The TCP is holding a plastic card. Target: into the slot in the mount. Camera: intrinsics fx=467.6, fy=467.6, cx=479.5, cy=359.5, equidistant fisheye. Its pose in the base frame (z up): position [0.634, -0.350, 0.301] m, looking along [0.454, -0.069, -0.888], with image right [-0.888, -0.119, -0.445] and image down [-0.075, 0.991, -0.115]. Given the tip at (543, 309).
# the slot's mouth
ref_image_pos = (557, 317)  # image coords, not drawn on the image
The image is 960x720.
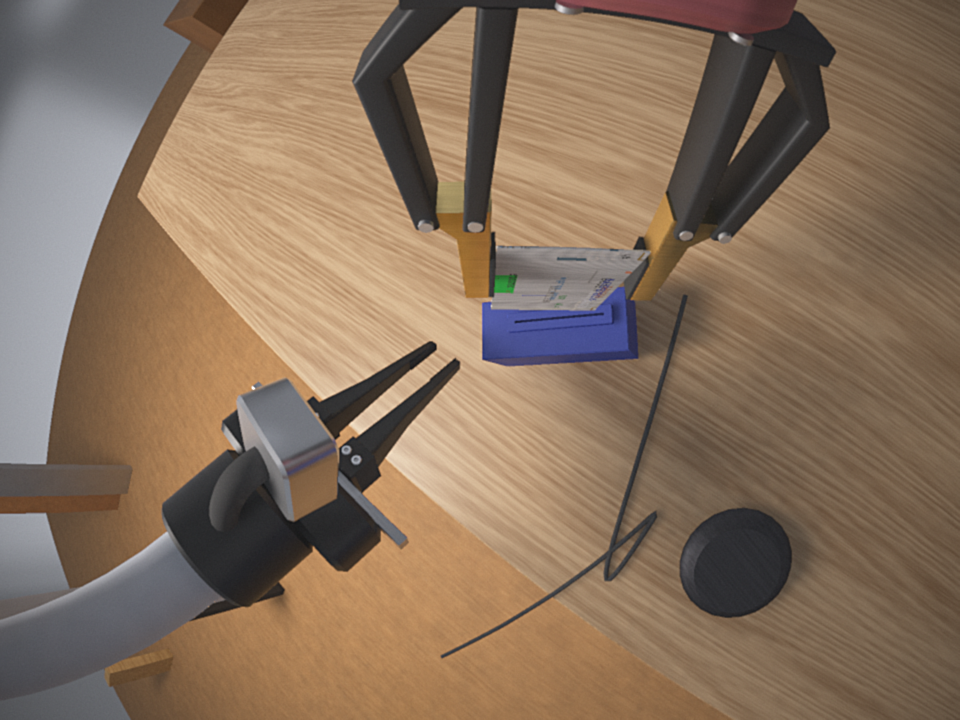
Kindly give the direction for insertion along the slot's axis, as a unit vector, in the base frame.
[0.00, 0.00, -1.00]

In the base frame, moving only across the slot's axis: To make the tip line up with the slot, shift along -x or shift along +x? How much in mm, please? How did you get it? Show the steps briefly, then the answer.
Move right ≈ -2.2 mm, along [-0.99, -0.13, 0.00]
Move toward the bottom of the picture ≈ -2.2 mm, along [-0.13, 0.99, 0.00]
x: -2.2 × -0.99 + -2.2 × -0.13 = 2.5 mm
Final answer: 2.5 mm +x

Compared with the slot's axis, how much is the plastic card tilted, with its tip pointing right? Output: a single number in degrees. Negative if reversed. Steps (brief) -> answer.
Tip at (543, 309)
50 mm back along its center line: (559, 279)
If it were straight, that would be at (504, 283)
The difference has a component of 50.6 px right
At about 2.28 px/mm, that's 50.6 / 2.28 = 22.2 mm
Its rear end leans asin(22.2 / 50) = 26° that way, so its tip points left
Final answer: -26

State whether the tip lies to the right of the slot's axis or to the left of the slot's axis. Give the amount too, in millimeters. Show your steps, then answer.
Tip at (543, 309), slot at (557, 317)
Gap along the axis ≈ 32.8 mm
Pushed straight in, it lands at (561, 321)
Its miss has a component of 3.6 px right
Scale that way ≈ 1.65 px/mm
Offset = 3.6 / 1.65 = 2.2 mm
Final answer: 2.2 mm right

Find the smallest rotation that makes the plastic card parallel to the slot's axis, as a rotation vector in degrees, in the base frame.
[-4, 26, 0]

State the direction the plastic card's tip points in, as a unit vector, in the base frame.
[0.44, 0.07, -0.90]

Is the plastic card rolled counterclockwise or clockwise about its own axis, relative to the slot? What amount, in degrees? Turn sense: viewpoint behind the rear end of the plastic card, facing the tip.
0°

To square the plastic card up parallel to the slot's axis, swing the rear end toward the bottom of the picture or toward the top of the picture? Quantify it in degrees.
0°

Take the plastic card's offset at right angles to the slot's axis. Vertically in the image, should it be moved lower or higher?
Higher

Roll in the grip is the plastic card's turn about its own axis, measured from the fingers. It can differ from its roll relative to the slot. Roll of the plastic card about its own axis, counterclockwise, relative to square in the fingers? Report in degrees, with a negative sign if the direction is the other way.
0

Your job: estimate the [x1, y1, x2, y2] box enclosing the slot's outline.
[515, 312, 602, 323]

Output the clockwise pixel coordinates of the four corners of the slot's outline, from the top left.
(515, 320), (602, 312), (602, 315), (515, 323)

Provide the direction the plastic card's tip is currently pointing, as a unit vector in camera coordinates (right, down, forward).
[0.00, 0.14, 0.99]

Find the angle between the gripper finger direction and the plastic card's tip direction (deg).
15

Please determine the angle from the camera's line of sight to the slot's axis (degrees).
21

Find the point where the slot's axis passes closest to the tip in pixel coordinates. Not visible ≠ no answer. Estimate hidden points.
(539, 305)
